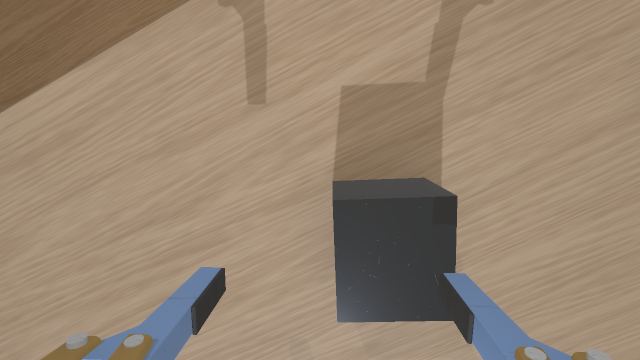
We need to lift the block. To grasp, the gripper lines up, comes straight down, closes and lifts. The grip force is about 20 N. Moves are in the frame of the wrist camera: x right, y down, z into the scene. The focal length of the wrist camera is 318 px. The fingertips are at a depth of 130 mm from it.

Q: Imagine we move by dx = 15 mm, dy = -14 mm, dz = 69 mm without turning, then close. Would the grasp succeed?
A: No

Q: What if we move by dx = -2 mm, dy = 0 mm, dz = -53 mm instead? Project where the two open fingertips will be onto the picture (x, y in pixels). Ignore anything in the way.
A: (153, 345) and (512, 357)

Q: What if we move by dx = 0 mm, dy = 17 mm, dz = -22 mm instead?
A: (206, 349) and (463, 358)

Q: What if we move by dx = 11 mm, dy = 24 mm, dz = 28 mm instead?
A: (263, 309) and (439, 314)

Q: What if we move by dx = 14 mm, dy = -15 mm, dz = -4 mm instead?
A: (257, 244) and (478, 248)

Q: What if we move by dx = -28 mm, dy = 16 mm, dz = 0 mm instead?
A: (158, 317) and (369, 323)

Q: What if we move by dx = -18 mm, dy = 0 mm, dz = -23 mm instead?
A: (153, 299) and (409, 307)

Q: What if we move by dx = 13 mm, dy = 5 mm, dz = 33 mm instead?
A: (269, 269) and (439, 273)
